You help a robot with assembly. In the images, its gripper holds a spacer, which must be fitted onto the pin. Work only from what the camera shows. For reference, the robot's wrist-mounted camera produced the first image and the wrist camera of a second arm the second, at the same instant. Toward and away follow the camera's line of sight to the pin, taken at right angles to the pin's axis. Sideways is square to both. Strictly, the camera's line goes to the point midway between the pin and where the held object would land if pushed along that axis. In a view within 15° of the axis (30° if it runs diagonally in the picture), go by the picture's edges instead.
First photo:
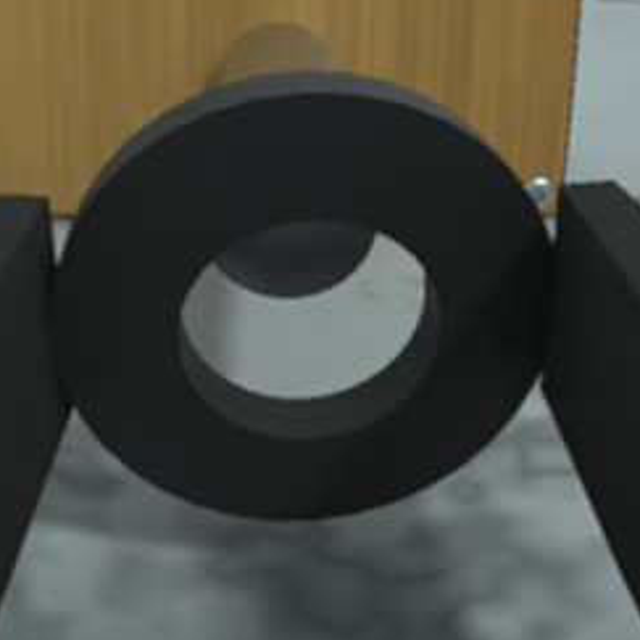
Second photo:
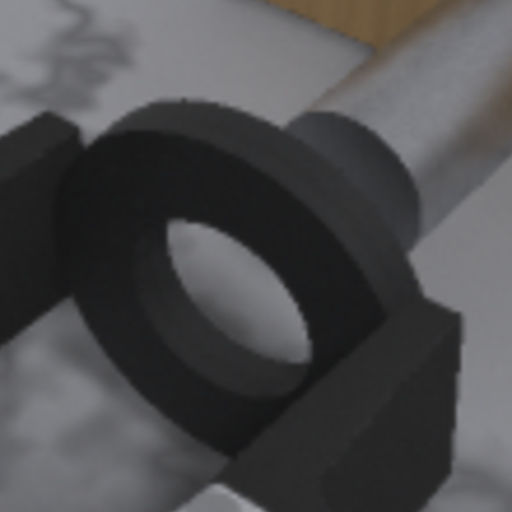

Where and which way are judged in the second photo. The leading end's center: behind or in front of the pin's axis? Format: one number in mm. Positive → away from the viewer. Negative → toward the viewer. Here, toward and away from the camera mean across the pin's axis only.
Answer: -0.9

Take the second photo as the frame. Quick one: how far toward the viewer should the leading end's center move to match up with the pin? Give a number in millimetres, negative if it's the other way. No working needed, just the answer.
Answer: -0.9

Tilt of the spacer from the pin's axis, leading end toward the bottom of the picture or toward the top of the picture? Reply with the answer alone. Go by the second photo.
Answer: Up

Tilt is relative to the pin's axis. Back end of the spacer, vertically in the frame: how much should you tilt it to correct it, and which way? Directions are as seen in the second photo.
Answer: 3°, up
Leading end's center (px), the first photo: [303, 300]
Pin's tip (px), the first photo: [288, 220]
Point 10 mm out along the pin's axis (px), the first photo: [291, 260]
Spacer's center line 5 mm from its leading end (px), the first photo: [309, 328]
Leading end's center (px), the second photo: [253, 277]
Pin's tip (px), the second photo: [347, 188]
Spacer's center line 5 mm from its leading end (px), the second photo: [227, 303]
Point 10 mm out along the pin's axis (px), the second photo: [296, 233]
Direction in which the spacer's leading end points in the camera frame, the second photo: [0.57, -0.53, 0.62]
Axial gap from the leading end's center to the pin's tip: 19.2 mm
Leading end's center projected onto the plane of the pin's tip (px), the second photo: [353, 188]
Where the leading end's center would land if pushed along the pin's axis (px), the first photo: [296, 216]
